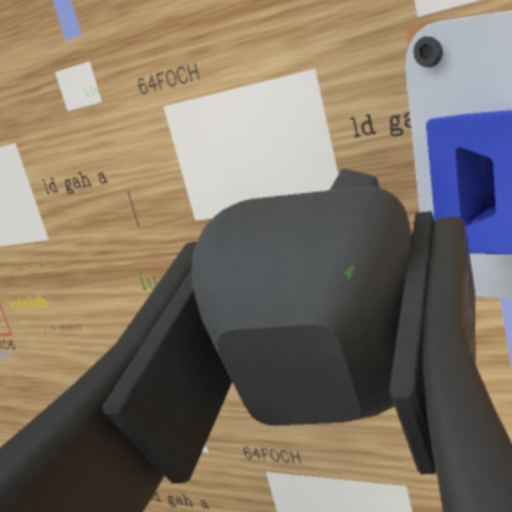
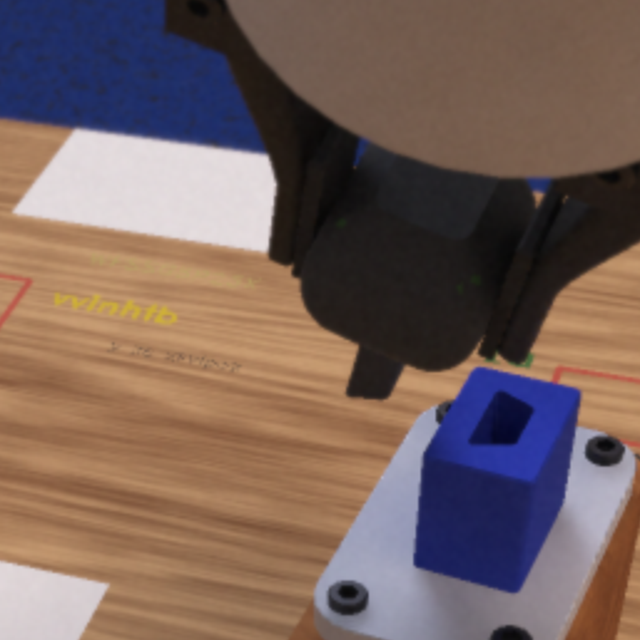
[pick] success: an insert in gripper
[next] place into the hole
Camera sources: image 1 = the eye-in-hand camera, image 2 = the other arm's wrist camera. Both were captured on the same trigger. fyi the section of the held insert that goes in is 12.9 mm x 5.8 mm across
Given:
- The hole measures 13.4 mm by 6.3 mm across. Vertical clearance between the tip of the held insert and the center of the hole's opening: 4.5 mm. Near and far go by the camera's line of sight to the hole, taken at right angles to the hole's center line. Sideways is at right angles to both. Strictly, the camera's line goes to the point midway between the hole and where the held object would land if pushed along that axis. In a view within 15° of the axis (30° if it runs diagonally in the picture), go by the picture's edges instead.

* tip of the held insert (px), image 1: (366, 200)
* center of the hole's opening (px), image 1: (476, 187)
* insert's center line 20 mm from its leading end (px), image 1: (337, 268)
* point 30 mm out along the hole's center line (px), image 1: (400, 234)
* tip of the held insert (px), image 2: (380, 370)
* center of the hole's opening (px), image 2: (503, 421)
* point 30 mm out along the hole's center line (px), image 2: (528, 230)
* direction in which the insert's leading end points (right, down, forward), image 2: [-0.04, 0.37, 0.93]
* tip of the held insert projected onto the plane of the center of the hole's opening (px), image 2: (378, 396)
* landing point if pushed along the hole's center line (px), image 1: (378, 195)
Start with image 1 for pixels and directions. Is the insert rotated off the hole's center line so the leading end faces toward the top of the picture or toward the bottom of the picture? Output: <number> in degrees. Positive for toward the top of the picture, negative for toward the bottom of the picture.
21
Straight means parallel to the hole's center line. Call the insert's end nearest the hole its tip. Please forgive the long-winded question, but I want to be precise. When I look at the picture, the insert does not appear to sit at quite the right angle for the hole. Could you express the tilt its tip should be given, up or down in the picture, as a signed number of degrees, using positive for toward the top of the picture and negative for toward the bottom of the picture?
-21°
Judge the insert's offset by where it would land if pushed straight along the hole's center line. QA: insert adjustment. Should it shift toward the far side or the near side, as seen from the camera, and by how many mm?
Near side, 17 mm
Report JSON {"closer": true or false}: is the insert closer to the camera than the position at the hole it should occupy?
{"closer": false}
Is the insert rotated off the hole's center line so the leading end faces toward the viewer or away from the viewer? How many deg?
away, 7 degrees
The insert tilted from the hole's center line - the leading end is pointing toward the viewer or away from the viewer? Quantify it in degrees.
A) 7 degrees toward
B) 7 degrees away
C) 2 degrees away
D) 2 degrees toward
B
